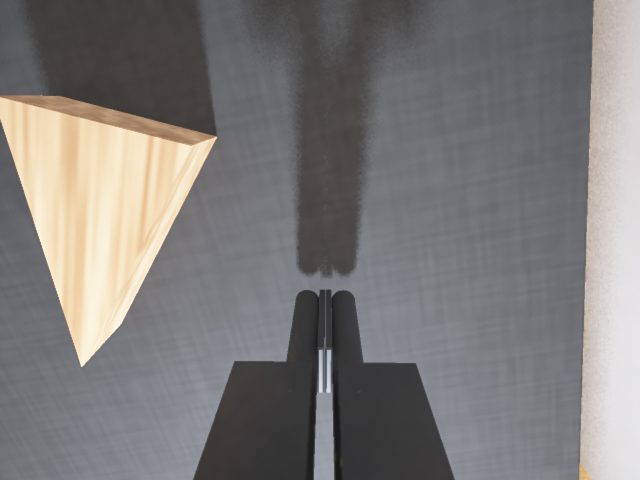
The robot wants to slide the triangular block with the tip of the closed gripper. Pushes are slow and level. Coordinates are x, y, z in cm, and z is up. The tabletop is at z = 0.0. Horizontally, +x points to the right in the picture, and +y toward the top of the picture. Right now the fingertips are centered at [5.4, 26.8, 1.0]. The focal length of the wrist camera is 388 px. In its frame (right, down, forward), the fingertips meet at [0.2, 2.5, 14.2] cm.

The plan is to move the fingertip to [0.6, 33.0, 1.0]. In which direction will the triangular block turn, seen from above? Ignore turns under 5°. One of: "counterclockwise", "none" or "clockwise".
counterclockwise
